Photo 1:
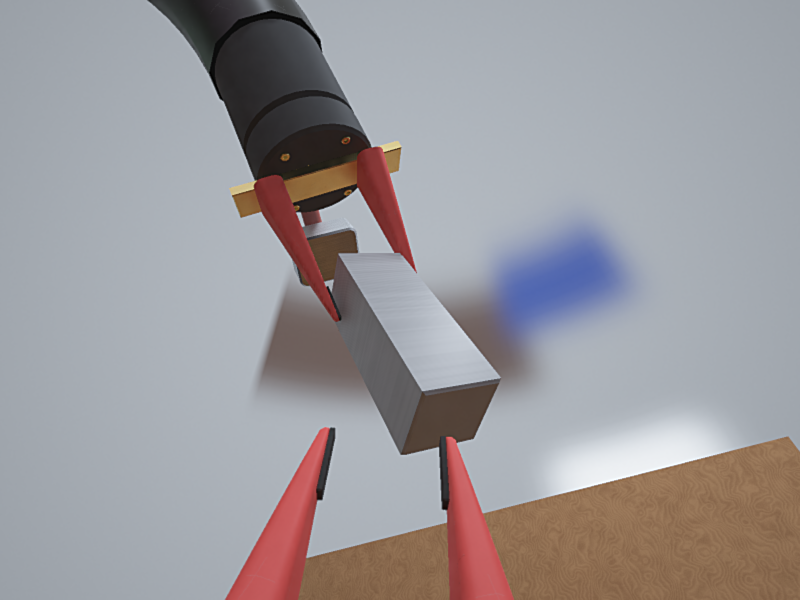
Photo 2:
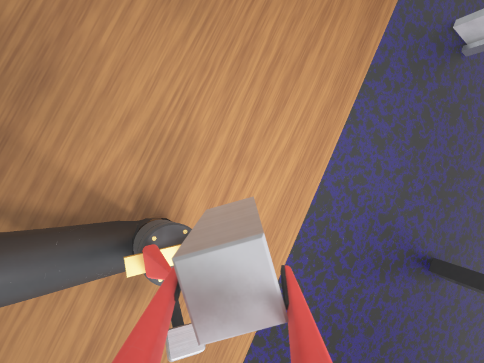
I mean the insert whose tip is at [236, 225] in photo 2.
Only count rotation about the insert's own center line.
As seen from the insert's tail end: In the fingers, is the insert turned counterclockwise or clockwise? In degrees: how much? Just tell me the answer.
20° counterclockwise
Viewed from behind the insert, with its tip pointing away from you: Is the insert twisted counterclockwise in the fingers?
yes
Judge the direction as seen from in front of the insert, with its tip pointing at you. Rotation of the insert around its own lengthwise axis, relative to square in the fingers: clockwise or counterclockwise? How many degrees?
20° clockwise
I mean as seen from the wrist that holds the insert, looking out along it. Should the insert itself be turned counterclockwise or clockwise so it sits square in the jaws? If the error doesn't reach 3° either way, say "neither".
clockwise
